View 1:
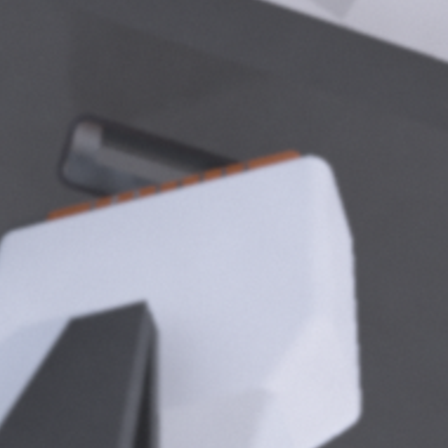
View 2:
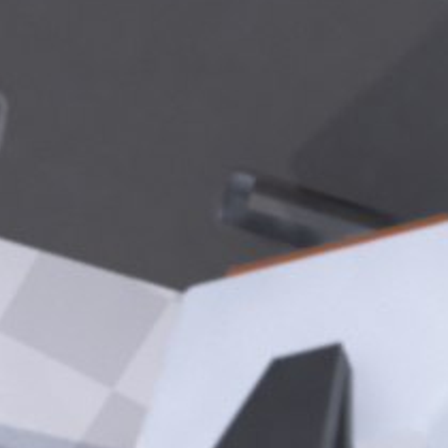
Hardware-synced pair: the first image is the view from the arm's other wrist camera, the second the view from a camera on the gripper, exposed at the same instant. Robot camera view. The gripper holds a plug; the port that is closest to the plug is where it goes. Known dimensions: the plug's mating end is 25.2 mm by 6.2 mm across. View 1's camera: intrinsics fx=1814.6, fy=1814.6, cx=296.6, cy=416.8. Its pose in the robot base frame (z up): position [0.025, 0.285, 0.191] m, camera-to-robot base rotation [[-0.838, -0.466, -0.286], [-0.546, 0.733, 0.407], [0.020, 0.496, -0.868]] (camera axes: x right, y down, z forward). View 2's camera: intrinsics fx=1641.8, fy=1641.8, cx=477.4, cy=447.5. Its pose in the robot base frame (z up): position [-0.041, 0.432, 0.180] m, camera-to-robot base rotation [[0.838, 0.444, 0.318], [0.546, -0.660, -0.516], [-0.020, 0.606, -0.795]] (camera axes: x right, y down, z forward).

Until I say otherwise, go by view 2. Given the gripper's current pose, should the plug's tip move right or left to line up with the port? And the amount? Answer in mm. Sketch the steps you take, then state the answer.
Tip at (345, 266), port at (337, 231)
Gap along the axis ≈ 6.3 mm
Pushed straight in, it lands at (350, 236)
Its miss has a component of 13.1 px right
Scale that way ≈ 9.21 px/mm
Offset = 13.1 / 9.21 = 1.4 mm
=> left, 1.4 mm
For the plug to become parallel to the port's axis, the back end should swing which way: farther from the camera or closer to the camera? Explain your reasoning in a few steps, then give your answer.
Tip at (345, 266)
10 mm back along its center line: (338, 311)
If it were straight, that would be at (337, 317)
The difference has a component of 5.7 px closer to the camera
At about 8.29 px/mm, that's 5.7 / 8.29 = 0.7 mm
Its back end leans asin(0.7 / 10) = 4° that way, so its tip points farther from the camera
=> farther
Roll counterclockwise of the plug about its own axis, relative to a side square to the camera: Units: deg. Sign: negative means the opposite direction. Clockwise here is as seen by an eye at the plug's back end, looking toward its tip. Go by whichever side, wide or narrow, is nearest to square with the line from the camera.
25
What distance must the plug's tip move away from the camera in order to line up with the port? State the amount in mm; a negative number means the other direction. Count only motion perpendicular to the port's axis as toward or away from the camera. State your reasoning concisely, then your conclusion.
View 2: tip at (345, 266), port at (337, 231)
View 1: tip at (179, 209), port at (195, 188)
Let g be the gap along the axis, d the offset away from view 2's camera, and s the offset to the right in view 2
s ≈ 1.4 mm
In view 2 it looks 3.4 mm out along the axis: 0.51 g + 0.86 d - 0.01 s = 3.4
In view 1 it looks 2.1 mm out along the axis: 0.39 g - 0.92 d - 0.09 s = 2.1
Solving: g = 6.3 mm, d = 0.2 mm
=> -0.2
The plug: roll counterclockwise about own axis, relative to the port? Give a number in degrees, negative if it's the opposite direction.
35
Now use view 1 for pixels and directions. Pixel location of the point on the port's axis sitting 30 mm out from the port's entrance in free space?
(185, 325)
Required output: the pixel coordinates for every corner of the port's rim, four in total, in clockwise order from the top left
(80, 118), (328, 197), (306, 254), (61, 178)
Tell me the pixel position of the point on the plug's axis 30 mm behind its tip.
(160, 376)
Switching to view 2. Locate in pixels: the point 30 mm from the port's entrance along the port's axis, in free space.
(310, 391)
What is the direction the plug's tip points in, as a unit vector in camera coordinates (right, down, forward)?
[0.00, -0.55, 0.83]
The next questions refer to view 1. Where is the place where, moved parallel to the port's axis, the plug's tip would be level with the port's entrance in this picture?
(182, 183)
